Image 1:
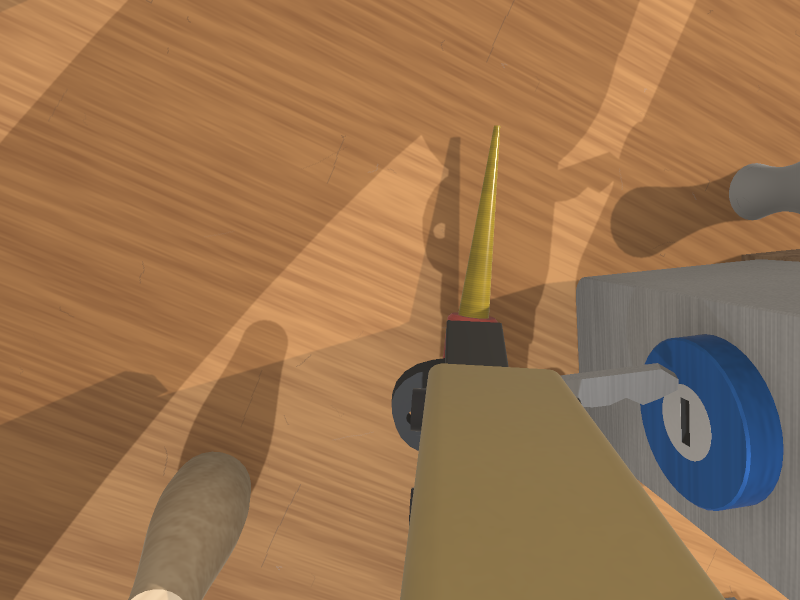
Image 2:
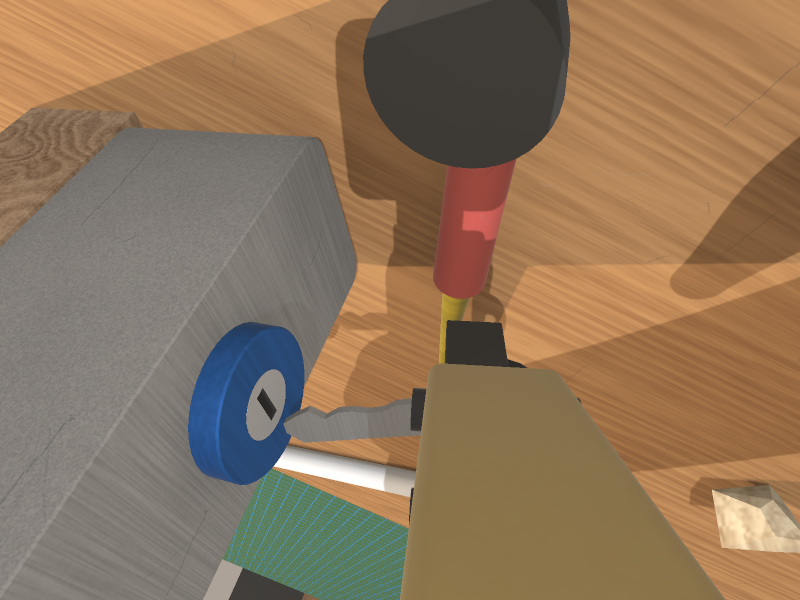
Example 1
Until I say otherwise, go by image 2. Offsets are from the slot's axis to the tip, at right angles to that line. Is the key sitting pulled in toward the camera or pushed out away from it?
Pushed out away from the camera, 7 mm.
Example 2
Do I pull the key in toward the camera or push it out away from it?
Pull it in toward the camera, 7 mm.
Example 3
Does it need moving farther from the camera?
No.
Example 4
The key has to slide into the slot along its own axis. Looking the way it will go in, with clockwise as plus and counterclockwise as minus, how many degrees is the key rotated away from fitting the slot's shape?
+22°
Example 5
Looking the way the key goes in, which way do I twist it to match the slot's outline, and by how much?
Counterclockwise, 22°
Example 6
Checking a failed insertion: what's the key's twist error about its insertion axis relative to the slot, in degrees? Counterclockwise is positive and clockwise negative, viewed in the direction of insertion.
-22°
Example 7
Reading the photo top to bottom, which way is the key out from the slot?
Toward the bottom
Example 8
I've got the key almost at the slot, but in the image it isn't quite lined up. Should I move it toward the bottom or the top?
top
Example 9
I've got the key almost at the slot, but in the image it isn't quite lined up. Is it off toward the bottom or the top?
bottom
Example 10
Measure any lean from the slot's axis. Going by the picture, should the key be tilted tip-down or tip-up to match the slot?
tip-up
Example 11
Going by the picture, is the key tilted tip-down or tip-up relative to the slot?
tip-down
